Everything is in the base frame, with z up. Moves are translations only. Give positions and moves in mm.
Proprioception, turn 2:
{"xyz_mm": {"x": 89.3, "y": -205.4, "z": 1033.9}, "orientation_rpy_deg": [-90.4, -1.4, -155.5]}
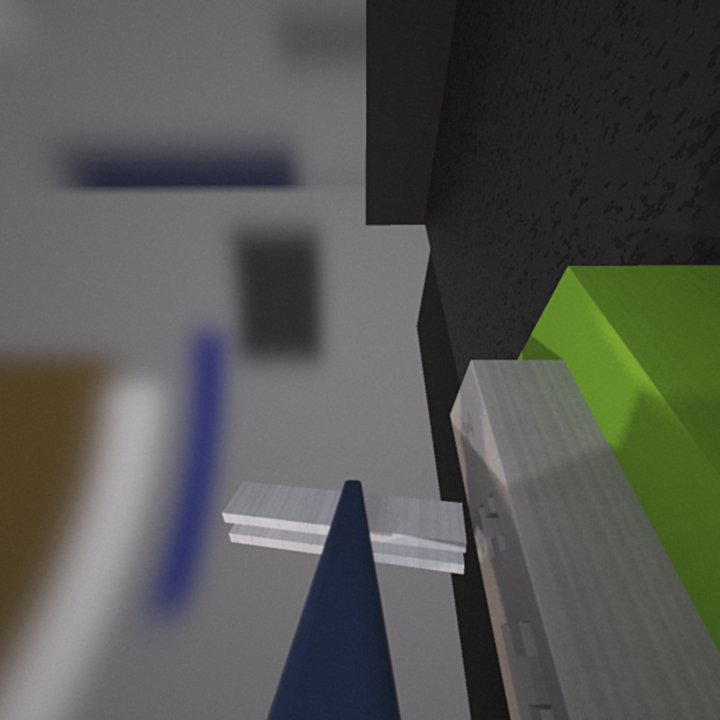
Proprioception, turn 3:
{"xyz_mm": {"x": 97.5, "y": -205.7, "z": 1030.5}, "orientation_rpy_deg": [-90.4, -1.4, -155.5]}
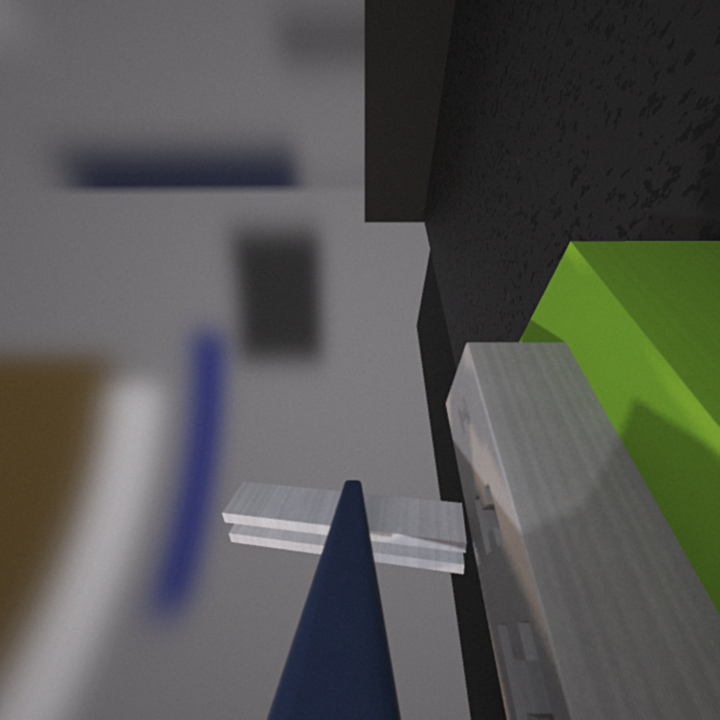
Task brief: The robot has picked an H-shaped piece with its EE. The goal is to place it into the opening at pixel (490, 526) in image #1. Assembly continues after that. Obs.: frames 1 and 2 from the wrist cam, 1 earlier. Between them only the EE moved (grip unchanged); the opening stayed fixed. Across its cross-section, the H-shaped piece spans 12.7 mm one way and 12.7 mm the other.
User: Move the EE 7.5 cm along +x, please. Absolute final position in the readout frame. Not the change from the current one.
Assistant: {"x": 172.5, "y": -205.7, "z": 1030.5}
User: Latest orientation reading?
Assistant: [-90.4, -1.4, -155.5]
